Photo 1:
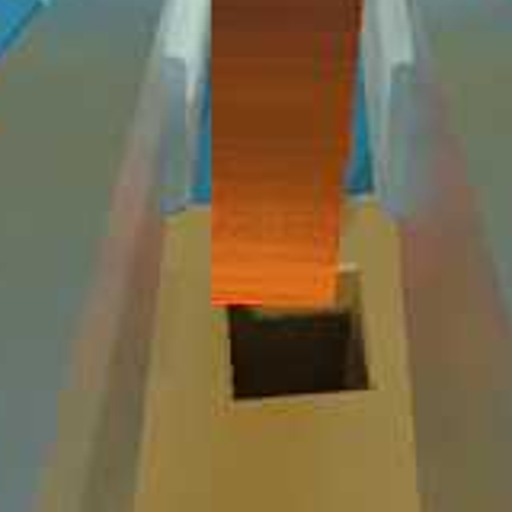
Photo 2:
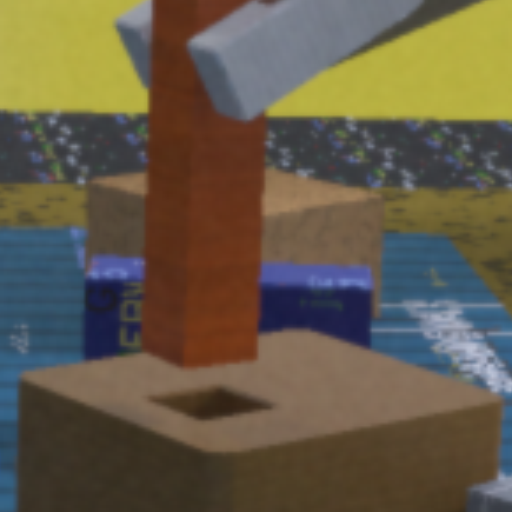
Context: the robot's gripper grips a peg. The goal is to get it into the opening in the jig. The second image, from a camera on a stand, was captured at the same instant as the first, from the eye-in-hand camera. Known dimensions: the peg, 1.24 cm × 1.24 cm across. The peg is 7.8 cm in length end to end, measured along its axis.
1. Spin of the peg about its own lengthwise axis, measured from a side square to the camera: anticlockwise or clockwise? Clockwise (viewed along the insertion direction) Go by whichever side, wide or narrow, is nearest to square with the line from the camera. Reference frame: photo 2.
Anticlockwise
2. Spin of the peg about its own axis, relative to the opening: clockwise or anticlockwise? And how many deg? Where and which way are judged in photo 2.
6 degrees clockwise
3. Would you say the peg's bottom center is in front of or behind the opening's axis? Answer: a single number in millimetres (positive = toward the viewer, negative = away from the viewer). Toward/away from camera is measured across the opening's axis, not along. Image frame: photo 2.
5
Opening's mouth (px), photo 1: (296, 330)
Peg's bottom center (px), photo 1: (273, 251)
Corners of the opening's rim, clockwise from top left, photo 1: (225, 276), (355, 267), (370, 386), (233, 397)
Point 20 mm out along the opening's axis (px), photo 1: (303, 226)
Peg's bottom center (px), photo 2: (198, 355)
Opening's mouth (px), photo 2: (212, 402)
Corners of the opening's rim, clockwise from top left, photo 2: (145, 398), (221, 385), (278, 406), (202, 419)
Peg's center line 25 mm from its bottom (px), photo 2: (204, 190)
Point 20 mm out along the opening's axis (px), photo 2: (217, 273)
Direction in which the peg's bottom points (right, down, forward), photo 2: [-0.08, 0.97, 0.21]
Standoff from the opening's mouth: 8 mm
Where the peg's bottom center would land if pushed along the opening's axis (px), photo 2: (196, 409)
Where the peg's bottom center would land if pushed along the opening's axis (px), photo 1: (271, 293)
